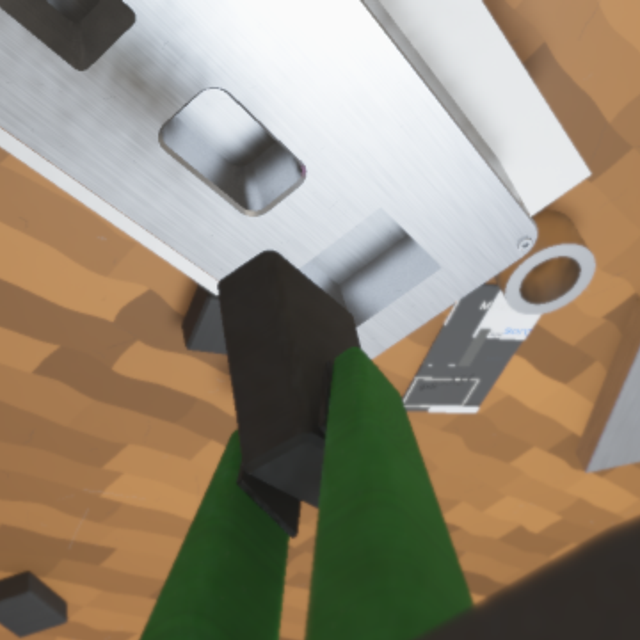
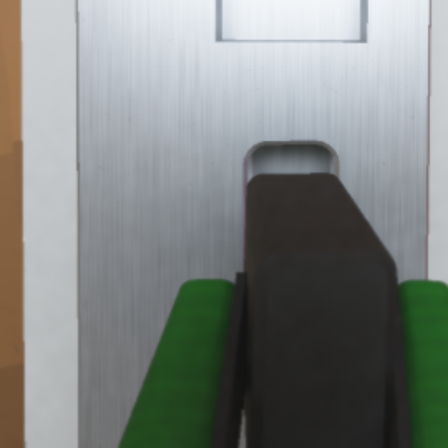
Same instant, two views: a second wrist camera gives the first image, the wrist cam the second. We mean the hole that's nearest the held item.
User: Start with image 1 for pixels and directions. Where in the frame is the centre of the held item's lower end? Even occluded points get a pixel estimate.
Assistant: (287, 298)
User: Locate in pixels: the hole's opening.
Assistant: (235, 156)
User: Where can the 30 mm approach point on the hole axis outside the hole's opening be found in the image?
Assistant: (261, 245)
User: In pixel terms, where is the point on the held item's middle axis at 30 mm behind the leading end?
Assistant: (312, 420)
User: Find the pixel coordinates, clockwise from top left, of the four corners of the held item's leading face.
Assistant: (219, 280), (268, 247), (349, 315), (303, 343)
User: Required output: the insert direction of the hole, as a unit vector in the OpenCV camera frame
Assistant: [-0.25, -0.78, 0.57]
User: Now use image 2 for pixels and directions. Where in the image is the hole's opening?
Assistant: (291, 224)
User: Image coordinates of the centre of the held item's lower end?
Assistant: (291, 267)
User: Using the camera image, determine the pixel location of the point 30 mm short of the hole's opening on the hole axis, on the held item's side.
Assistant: (291, 269)
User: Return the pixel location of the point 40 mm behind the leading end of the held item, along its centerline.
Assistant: (321, 383)
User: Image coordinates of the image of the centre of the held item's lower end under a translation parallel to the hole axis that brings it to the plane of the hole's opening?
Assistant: (291, 202)
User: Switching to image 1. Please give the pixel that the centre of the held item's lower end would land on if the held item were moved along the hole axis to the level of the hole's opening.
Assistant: (248, 168)
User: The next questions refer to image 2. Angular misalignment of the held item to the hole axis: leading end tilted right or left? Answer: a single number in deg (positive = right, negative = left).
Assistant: -4
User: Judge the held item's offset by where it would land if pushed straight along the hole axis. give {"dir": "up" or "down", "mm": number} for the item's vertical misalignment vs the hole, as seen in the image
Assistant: {"dir": "up", "mm": 4.4}
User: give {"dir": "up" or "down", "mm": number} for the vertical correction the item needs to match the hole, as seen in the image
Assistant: {"dir": "down", "mm": 4.4}
